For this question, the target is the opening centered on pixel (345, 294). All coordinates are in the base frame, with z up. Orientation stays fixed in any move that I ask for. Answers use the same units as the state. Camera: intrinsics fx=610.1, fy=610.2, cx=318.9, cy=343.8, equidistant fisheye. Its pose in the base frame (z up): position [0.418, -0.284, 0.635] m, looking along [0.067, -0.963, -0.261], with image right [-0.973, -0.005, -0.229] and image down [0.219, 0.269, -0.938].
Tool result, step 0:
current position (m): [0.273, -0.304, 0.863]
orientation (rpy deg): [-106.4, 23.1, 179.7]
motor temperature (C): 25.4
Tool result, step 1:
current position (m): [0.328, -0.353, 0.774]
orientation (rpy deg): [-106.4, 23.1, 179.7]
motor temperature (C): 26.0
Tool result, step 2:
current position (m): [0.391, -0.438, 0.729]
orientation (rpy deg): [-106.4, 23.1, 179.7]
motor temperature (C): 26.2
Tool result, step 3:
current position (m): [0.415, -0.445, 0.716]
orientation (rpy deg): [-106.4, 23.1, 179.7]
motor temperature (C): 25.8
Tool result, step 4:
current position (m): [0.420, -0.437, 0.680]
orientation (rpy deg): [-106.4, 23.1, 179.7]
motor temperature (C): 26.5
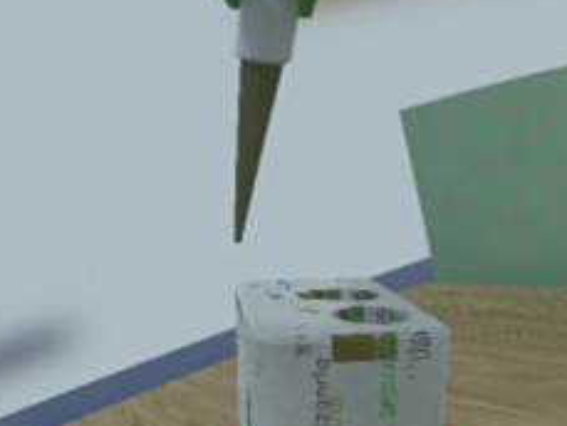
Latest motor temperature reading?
26.5 C
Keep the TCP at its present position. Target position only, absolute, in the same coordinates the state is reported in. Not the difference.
[0.420, -0.437, 0.680]
